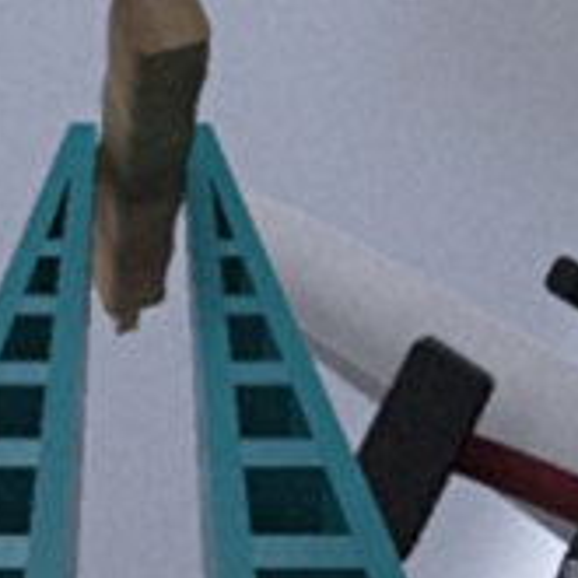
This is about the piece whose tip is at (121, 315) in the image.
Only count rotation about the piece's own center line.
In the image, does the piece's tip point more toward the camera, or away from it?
away

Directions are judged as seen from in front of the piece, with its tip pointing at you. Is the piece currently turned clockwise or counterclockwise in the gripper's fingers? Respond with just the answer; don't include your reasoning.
clockwise

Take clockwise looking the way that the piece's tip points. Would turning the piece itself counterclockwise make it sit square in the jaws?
no

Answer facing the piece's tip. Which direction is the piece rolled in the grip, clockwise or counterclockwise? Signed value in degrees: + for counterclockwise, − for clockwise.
-18

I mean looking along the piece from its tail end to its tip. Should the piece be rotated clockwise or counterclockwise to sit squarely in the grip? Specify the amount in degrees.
18 degrees clockwise
